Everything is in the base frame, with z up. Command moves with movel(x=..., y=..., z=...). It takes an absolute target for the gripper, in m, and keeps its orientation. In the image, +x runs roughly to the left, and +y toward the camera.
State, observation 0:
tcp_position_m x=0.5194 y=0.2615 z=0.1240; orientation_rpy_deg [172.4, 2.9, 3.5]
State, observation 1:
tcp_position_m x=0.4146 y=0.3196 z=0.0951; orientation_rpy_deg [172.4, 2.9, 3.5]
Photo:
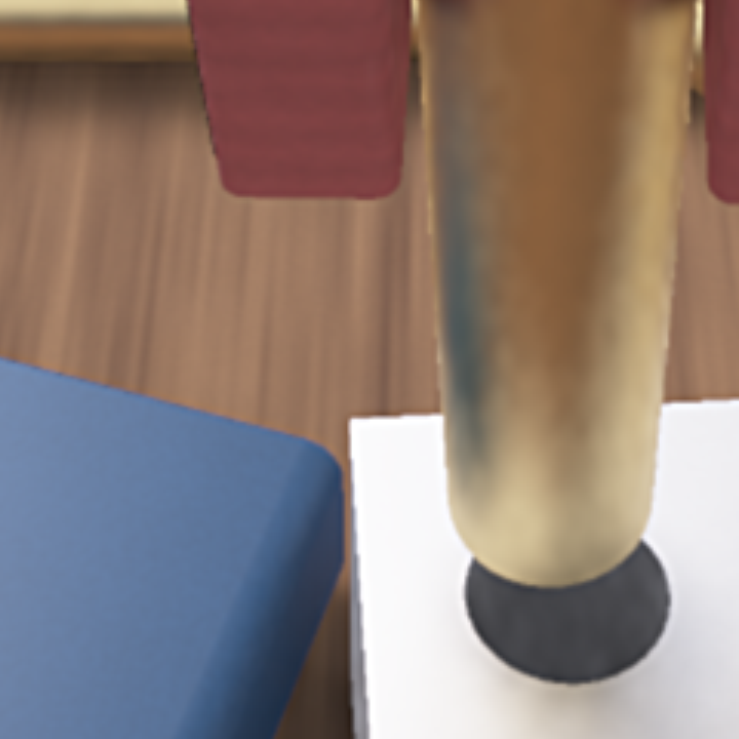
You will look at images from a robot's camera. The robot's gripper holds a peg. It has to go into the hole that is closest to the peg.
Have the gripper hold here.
movel(x=0.4146, y=0.3196, z=0.0951)
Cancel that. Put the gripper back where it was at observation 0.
movel(x=0.5194, y=0.2615, z=0.1240)
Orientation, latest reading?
[172.4, 2.9, 3.5]
